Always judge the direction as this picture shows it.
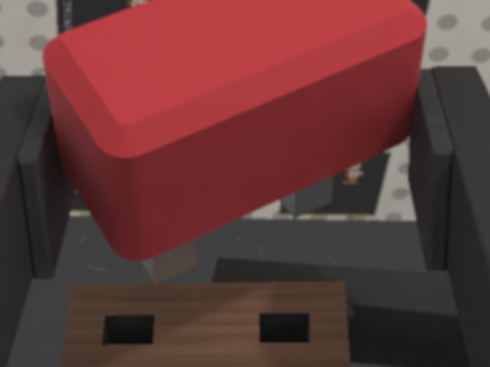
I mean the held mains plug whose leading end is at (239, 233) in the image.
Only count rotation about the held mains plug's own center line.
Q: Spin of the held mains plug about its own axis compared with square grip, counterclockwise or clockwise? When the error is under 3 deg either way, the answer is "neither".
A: counterclockwise
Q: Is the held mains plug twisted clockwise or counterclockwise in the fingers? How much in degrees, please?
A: 30 deg counterclockwise
